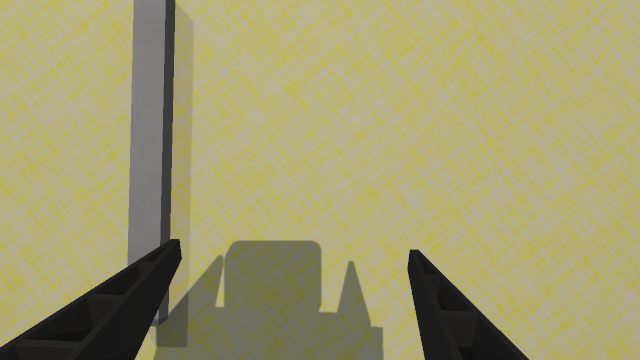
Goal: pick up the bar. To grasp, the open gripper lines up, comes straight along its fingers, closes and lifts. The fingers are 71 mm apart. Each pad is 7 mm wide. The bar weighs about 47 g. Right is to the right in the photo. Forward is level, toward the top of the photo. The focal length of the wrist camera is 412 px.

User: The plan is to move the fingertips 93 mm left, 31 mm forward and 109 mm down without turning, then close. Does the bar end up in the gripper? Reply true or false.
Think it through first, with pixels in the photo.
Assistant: Open fingertips: (90, 166) and (210, 171)
Their height above the table: 9 mm
Way in: clear.
The fingers overlap it by 8 mm from their tips.
Width at the pads: 18 mm
Once gripped, the pads press on it head-on.
Weight: about 47 g
Center of mass: (151, 157)
The pads can hold that.
Answer: true
